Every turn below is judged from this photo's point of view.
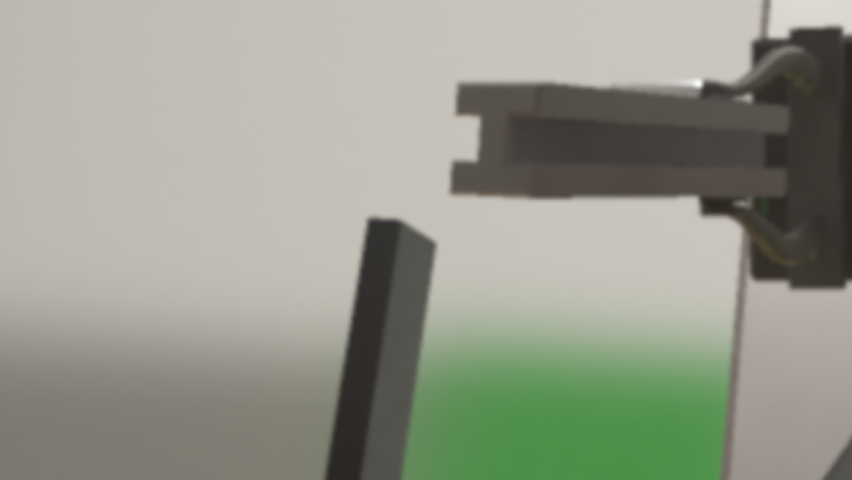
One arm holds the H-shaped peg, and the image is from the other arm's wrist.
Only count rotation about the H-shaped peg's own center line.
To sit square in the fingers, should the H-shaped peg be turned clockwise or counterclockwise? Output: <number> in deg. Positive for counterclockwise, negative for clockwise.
+3
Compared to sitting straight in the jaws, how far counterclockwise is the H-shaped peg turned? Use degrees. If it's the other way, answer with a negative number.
-3
